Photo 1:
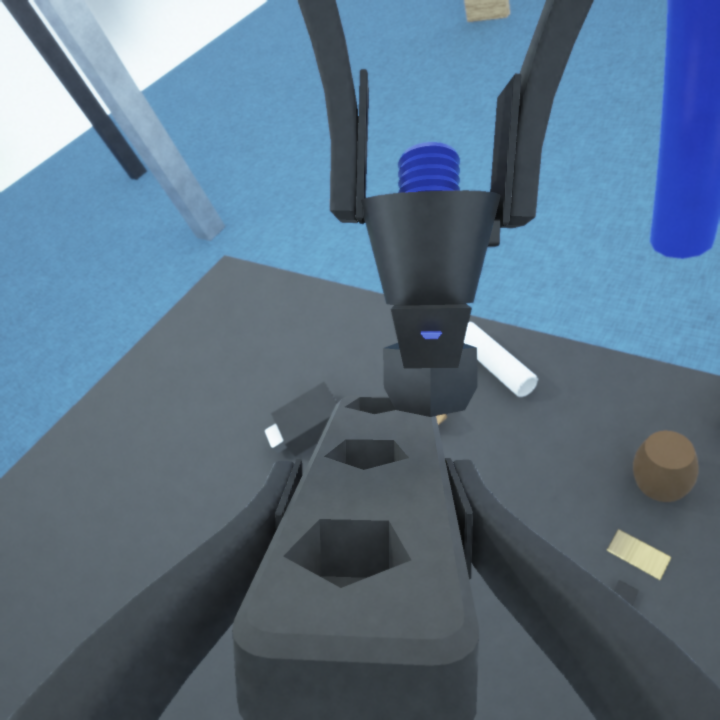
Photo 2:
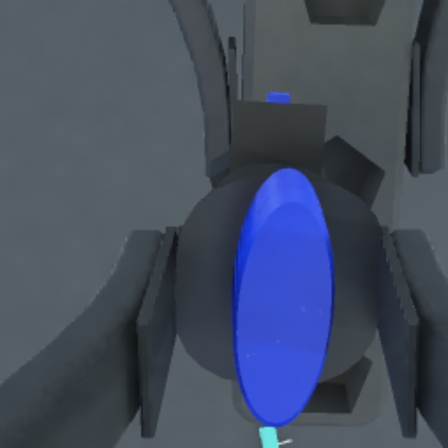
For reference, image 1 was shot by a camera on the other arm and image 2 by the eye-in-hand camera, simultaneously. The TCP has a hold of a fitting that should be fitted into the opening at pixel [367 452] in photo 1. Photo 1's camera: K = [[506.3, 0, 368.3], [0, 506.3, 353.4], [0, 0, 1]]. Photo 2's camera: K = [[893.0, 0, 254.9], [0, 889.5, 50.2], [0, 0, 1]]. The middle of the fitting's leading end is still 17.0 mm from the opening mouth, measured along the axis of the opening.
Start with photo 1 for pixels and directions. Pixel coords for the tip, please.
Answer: (429, 407)
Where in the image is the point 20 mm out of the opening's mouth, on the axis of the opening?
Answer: (366, 388)
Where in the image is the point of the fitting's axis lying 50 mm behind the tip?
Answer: (428, 222)
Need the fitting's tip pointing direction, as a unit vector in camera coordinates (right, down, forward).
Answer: [0.02, 0.99, 0.15]
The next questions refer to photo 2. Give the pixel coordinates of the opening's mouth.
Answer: (334, 186)
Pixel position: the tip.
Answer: (264, 171)
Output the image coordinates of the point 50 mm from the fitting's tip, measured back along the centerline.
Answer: (277, 270)
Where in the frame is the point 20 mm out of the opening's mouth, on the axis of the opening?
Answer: (343, 215)
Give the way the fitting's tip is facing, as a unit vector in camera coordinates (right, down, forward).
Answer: [-0.04, -0.21, 0.98]
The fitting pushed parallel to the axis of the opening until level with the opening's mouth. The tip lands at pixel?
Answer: (262, 149)
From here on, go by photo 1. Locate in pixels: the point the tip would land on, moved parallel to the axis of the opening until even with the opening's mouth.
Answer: (429, 464)
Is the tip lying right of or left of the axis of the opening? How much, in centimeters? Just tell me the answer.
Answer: Right, 1.8 cm
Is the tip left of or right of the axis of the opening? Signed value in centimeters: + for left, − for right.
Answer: -1.8
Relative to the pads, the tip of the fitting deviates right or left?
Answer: Right
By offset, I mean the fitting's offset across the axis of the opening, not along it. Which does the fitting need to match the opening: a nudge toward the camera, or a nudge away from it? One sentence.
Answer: It needs a nudge away from the camera.
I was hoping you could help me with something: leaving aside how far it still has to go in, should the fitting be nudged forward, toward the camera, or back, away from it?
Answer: back
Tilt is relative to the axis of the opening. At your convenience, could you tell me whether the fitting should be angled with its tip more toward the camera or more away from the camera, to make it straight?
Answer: Away
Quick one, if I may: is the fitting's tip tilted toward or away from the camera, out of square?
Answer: Toward
